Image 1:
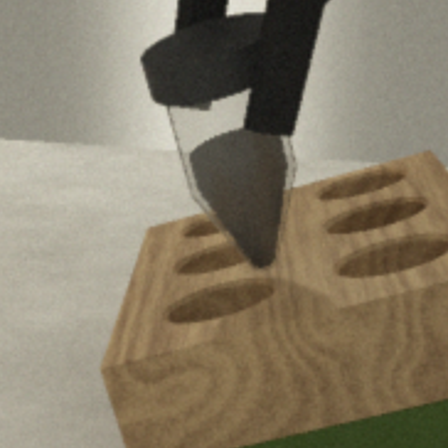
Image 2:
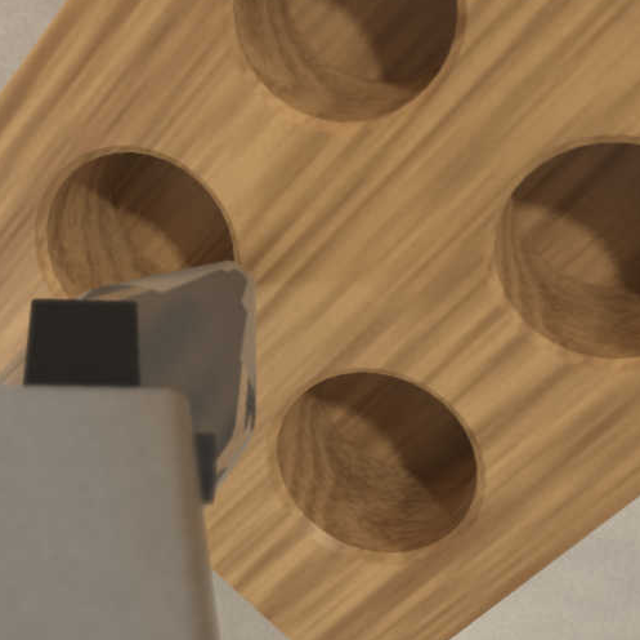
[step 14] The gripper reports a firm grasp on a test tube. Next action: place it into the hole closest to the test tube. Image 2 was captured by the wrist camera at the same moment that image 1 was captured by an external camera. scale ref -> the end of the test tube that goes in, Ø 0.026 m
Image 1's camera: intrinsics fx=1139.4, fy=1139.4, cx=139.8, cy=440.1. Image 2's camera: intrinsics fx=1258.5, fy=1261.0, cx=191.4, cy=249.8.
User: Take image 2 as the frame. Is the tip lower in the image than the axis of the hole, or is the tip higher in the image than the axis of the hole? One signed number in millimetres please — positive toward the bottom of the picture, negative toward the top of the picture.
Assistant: 1.1

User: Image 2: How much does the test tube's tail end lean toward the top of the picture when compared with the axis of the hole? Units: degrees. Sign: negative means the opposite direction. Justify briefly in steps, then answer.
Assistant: Tip at (233, 283)
20 mm back along its center line: (163, 367)
If it were straight, that would be at (180, 346)
The difference has a component of 25.8 px toward the bottom of the picture
At about 7.88 px/mm, that's 25.8 / 7.88 = 3.3 mm
Its tail end leans asin(3.3 / 20) = 9° that way, so its tip points toward the top of the picture
=> -9

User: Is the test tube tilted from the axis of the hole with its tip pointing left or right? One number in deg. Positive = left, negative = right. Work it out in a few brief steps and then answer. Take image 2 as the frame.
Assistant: Tip at (233, 283)
20 mm back along its center line: (163, 367)
If it were straight, that would be at (180, 346)
The difference has a component of 18.2 px left
At about 8.27 px/mm, that's 18.2 / 8.27 = 2.2 mm
Its tail end leans asin(2.2 / 20) = 6° that way, so its tip points right
=> -6
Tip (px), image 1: (264, 265)
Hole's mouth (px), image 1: (219, 299)
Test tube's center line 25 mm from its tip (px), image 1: (241, 172)
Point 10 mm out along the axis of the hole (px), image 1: (209, 261)
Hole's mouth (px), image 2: (134, 252)
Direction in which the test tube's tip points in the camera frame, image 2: [0.43, -0.47, 0.77]
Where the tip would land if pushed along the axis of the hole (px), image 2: (240, 273)
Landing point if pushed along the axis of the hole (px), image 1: (267, 277)

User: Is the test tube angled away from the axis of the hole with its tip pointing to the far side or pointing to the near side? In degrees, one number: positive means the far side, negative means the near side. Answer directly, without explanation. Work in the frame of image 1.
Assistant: 11

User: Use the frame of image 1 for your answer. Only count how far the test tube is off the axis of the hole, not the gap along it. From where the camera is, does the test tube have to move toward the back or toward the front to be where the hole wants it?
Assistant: front
